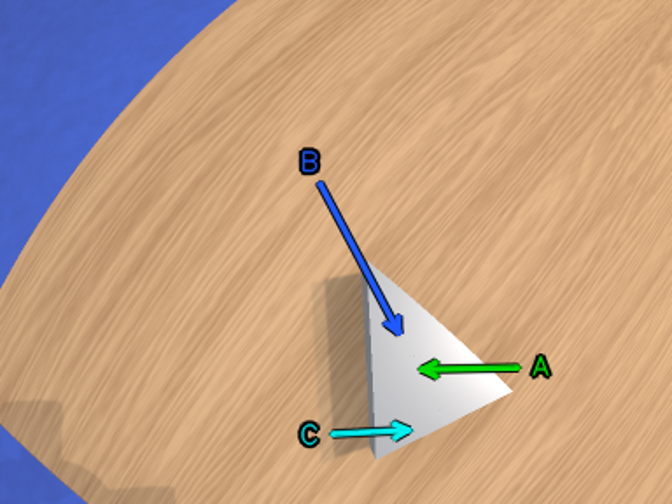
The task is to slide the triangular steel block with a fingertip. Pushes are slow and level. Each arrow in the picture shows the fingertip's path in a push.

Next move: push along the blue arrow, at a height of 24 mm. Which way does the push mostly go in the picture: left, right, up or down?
down

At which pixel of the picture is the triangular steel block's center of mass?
[414, 369]

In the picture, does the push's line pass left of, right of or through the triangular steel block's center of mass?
Through it

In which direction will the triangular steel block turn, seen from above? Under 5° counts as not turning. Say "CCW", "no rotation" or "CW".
no rotation
